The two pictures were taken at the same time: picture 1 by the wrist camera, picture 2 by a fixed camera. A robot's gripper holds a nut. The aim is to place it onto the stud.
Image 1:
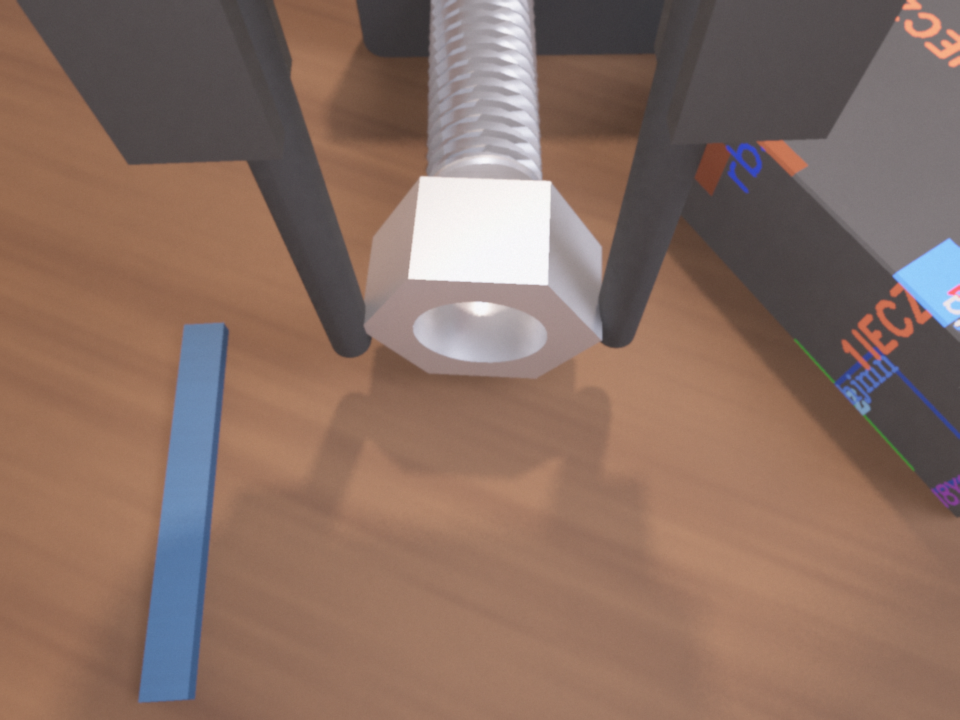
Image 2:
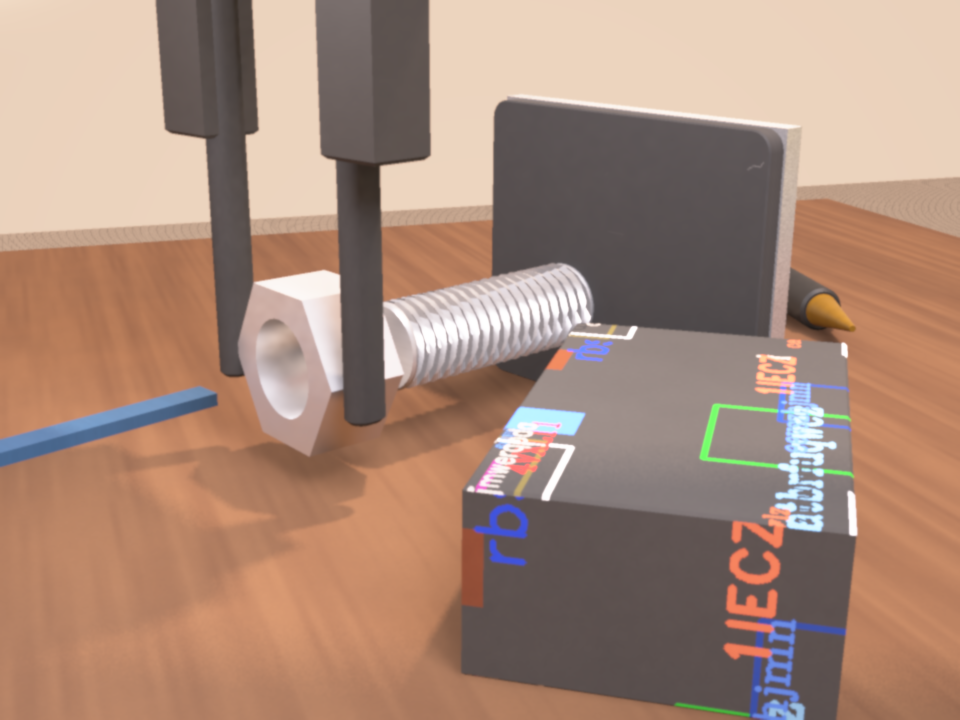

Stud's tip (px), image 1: (485, 198)
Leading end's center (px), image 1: (486, 240)
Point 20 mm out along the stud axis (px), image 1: (486, 284)
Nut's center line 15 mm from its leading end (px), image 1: (481, 308)
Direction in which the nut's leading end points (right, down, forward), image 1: [0.06, -0.91, 0.41]
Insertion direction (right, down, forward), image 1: [-0.01, -0.91, 0.42]
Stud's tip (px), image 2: (385, 347)
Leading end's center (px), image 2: (352, 353)
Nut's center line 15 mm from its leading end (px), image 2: (300, 364)
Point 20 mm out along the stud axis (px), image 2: (322, 363)
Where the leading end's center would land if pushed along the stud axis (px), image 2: (385, 344)
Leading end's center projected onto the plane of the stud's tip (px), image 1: (485, 195)
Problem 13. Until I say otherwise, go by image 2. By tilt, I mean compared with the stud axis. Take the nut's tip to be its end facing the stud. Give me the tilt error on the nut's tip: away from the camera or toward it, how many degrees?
Toward the camera, 4°
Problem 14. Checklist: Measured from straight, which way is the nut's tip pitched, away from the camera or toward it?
The tip is pitched 4° toward the camera.
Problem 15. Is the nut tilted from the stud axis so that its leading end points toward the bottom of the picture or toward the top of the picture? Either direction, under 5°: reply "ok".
ok
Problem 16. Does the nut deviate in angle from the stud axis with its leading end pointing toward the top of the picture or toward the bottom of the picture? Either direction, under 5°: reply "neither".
neither
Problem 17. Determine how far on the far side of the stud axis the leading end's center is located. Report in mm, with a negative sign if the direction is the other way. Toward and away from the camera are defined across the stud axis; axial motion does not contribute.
-0.5
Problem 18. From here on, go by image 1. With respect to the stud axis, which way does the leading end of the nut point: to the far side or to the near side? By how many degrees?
0°
